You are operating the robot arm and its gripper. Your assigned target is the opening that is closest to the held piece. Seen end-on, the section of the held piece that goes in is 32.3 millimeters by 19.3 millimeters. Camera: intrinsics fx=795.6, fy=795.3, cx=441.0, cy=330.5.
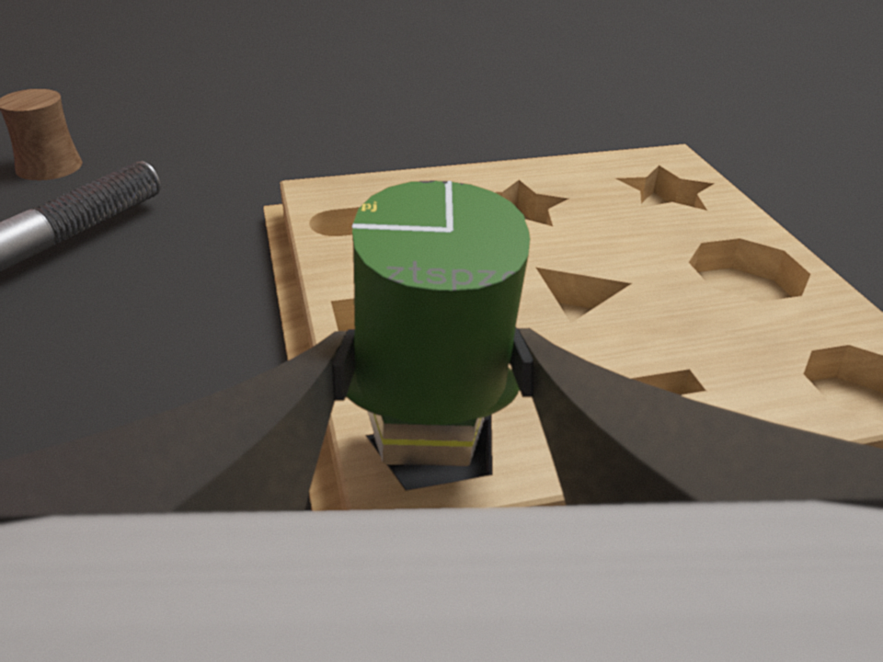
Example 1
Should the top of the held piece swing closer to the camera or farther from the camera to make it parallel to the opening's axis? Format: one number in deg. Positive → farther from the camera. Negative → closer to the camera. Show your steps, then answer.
If it were straight, the held piece would be seen about 45° from end-on
It's seen about 38° from end-on
Its top leans 45 - 38 = 7° closer to the camera, so its tip points farther from the camera
Answer: 7

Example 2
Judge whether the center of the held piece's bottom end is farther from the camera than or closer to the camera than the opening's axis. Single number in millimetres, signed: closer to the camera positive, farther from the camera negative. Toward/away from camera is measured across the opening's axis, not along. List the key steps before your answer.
Tip at (425, 434), opening at (439, 452)
Gap along the axis ≈ 6.6 mm
Pushed straight in, it lands at (425, 453)
Its miss has a component of 1.2 px closer to the camera
Scale that way ≈ 2.85 px/mm
Offset = 1.2 / 2.85 = 0.4 mm
Answer: 0.4

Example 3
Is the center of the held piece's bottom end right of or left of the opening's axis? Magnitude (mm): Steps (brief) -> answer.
Tip at (425, 434), opening at (439, 452)
Gap along the axis ≈ 6.6 mm
Pushed straight in, it lands at (425, 453)
Its miss has a component of 13.6 px left
Scale that way ≈ 3.92 px/mm
Offset = 13.6 / 3.92 = 3.5 mm
Answer: 3.5 mm left

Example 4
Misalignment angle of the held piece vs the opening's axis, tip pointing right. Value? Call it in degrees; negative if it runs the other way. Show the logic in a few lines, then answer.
Tip at (425, 434)
50 mm back along its center line: (437, 285)
If it were straight, that would be at (428, 265)
The difference has a component of 9.4 px right
At about 4.79 px/mm, that's 9.4 / 4.79 = 2.0 mm
Its top leans asin(2.0 / 50) = 2° that way, so its tip points left
Answer: -2

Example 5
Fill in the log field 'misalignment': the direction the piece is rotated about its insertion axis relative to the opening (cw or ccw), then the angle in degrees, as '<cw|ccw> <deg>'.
cw 13

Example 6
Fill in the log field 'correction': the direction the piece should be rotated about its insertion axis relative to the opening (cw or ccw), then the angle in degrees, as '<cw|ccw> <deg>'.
ccw 13
